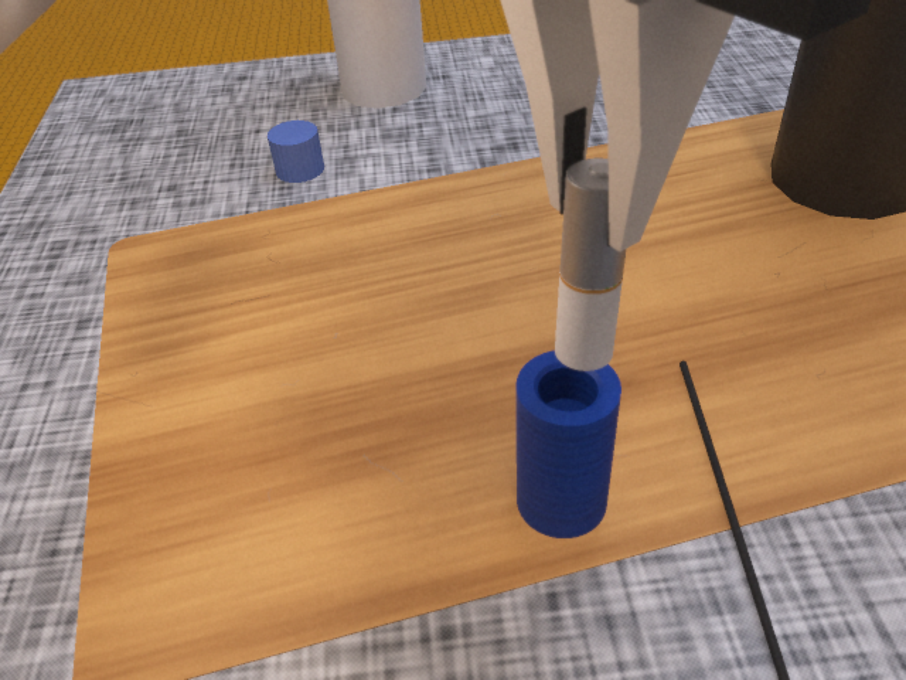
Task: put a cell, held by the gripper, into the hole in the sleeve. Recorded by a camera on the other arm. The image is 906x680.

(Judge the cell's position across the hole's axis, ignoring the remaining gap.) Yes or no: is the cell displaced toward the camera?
No
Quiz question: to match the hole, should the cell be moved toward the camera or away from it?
Toward it
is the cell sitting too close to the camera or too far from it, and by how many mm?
too far from the camera, 3.1 mm
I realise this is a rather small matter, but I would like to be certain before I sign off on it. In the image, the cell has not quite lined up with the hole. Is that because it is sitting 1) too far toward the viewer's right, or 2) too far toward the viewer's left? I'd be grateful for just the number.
1
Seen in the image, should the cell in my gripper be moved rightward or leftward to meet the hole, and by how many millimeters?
Leftward, 3.2 mm
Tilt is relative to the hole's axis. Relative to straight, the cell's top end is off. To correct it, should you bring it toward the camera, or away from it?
toward
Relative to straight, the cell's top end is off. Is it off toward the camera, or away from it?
away
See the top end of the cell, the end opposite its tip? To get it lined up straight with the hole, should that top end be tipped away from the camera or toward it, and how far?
Toward the camera, 2.8 degrees.
